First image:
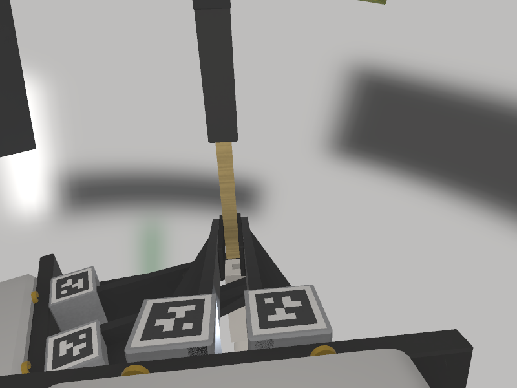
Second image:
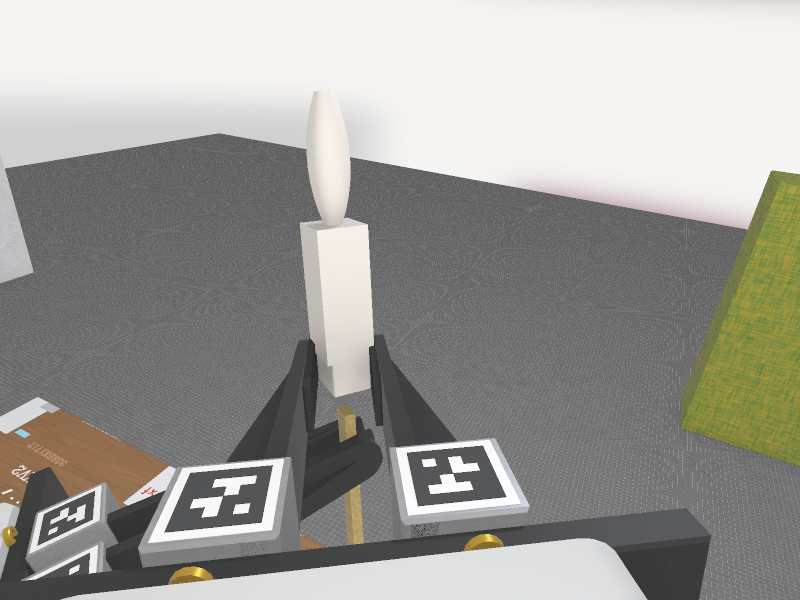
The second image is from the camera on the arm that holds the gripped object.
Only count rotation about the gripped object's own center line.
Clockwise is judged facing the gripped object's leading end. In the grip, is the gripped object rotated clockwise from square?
yes
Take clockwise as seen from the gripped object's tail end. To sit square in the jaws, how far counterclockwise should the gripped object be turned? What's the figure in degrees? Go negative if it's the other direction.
-20.8
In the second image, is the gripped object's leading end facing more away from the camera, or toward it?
away
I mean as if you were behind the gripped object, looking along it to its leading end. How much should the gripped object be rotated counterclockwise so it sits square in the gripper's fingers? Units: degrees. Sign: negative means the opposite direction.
-20.8
